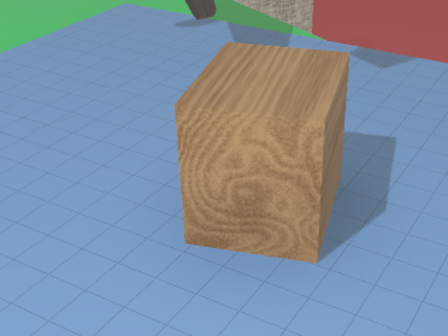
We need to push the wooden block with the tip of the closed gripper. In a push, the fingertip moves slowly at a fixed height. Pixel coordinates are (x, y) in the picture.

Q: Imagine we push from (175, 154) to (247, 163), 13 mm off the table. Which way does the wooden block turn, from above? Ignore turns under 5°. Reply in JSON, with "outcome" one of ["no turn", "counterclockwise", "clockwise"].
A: {"outcome": "clockwise"}
